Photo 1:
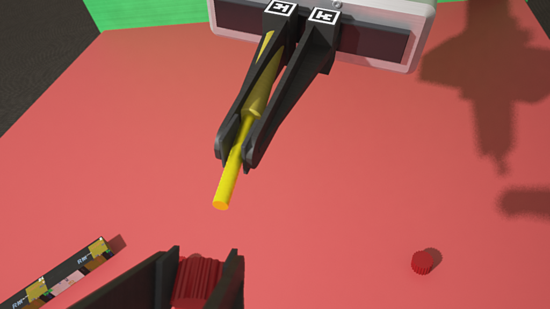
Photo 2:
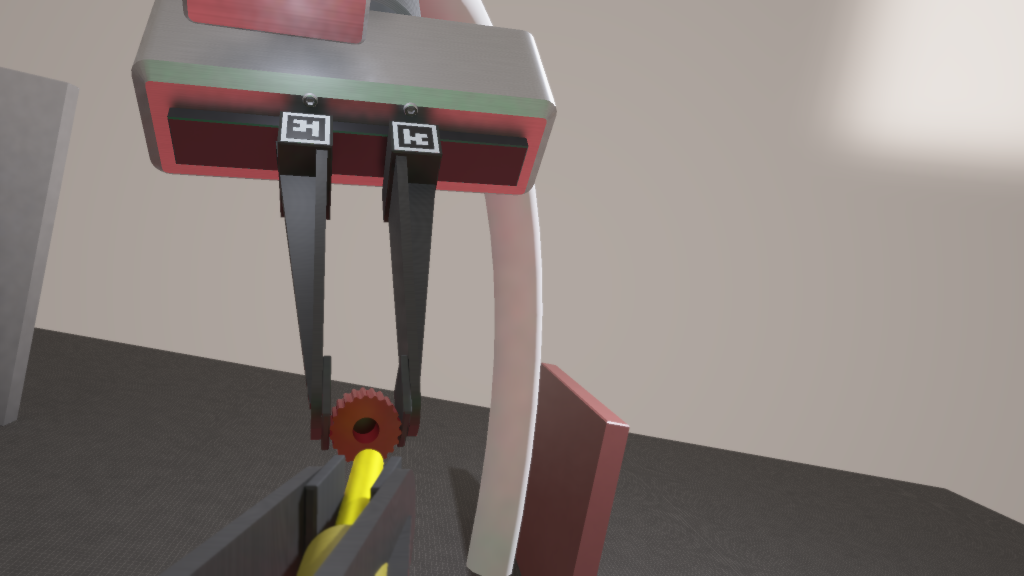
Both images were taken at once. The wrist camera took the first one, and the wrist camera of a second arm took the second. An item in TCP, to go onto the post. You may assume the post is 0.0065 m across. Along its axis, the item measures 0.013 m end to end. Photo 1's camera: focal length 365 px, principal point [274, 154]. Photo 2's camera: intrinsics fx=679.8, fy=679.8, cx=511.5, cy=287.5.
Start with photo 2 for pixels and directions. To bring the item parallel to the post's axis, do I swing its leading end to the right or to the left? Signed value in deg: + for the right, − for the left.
-6.7
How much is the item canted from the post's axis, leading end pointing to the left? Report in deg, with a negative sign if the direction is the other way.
-6.7
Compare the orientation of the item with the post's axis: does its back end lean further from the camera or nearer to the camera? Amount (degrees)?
3.2° further
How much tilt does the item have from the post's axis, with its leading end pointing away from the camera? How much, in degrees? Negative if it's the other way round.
-3.2
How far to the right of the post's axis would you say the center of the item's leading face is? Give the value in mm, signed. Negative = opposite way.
-2.4
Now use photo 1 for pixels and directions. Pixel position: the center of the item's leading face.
[205, 267]
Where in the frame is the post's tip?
[220, 205]
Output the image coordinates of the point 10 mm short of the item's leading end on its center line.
[200, 297]
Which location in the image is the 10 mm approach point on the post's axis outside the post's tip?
[212, 227]
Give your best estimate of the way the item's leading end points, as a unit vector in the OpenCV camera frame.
[0.06, -0.77, 0.63]
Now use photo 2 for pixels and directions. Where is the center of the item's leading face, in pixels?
[366, 430]
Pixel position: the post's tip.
[368, 463]
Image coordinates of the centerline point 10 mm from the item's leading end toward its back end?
[363, 422]
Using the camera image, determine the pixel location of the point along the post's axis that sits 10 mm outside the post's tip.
[371, 451]
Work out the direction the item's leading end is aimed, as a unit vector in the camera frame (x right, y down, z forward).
[0.27, 0.02, -0.96]
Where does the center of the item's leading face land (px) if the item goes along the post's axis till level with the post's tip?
[358, 459]
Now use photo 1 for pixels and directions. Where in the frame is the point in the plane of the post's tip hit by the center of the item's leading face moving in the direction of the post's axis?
[225, 205]
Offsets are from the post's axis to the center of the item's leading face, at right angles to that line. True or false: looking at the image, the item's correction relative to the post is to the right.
False
